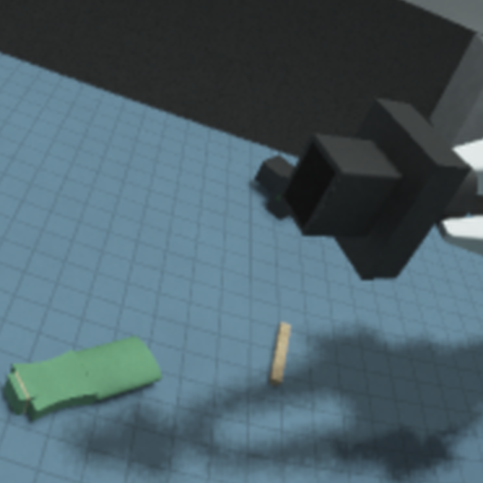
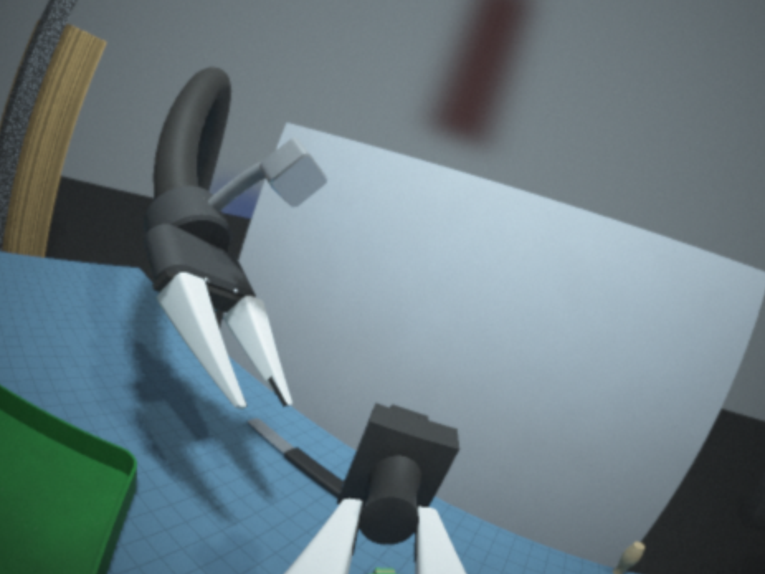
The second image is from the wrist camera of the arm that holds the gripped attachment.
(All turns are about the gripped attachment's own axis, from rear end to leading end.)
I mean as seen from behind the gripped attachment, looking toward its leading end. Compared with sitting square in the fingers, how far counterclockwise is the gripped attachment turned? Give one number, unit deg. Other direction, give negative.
-14
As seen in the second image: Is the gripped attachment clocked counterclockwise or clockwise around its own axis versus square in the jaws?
clockwise
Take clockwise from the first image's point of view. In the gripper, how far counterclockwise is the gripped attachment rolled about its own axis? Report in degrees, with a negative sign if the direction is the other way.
14
